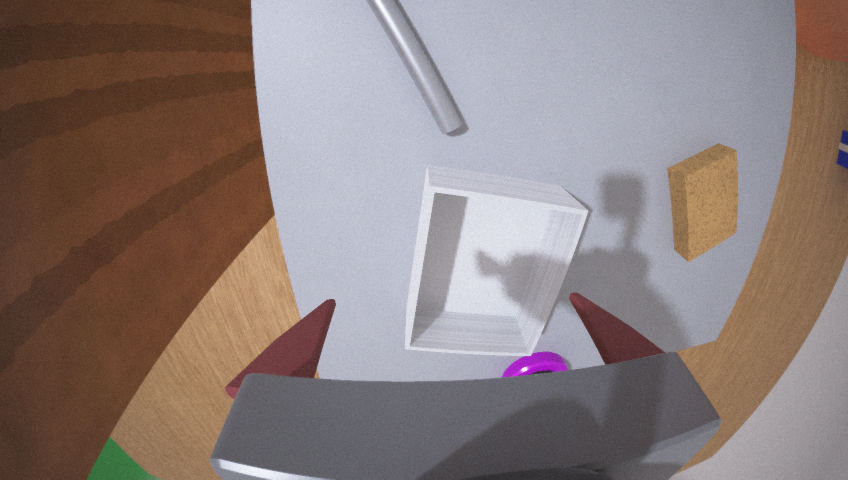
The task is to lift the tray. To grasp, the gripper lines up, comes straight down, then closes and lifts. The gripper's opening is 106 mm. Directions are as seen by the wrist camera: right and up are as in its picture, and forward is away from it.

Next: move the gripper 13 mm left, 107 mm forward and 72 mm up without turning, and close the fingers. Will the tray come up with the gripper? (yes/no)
no

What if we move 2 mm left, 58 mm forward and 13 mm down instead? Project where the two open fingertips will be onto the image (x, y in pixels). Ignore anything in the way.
(357, 305) and (528, 301)

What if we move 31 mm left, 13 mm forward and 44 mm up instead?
(282, 206) and (499, 202)

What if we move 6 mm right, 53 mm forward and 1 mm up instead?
(368, 285) and (543, 281)

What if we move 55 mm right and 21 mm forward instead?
(457, 296) and (638, 285)
